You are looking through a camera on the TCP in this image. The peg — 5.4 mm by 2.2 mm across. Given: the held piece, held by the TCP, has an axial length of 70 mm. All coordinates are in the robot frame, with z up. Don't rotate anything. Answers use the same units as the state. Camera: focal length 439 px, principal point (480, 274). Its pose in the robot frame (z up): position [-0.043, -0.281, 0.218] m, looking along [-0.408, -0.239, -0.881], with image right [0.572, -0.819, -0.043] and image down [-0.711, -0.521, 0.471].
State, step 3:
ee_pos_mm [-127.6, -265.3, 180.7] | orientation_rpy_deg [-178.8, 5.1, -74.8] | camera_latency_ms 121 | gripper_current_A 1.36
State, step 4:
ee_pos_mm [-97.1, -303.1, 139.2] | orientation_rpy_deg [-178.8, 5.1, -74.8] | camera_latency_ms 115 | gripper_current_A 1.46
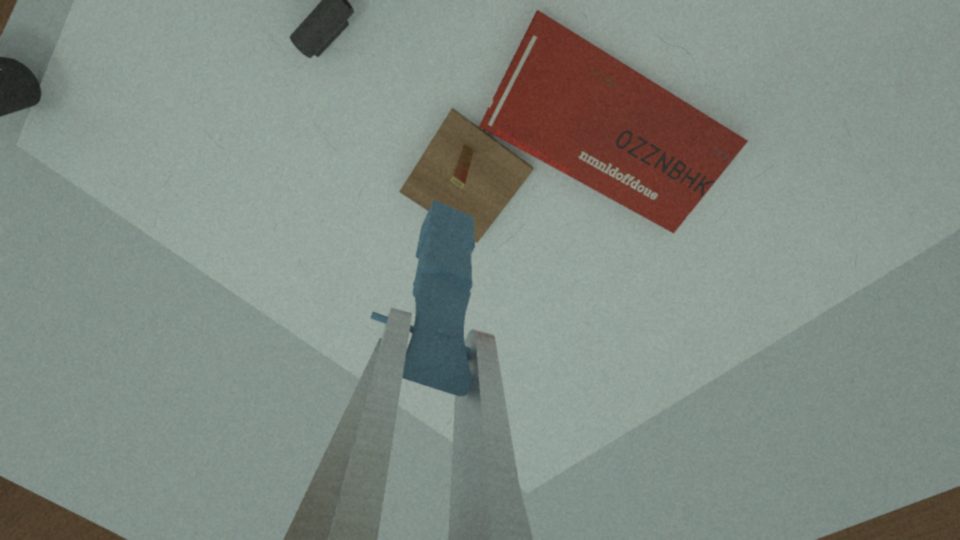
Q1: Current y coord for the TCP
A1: -303.1 mm
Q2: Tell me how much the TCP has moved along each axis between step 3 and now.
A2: [30.5, -37.8, -41.5]
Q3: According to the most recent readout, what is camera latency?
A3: 115 ms
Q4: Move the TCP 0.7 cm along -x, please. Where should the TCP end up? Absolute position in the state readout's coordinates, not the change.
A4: [-104.1, -303.1, 139.2]
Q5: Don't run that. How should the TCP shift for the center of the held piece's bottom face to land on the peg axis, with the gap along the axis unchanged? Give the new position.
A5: [-93.2, -301.2, 139.2]
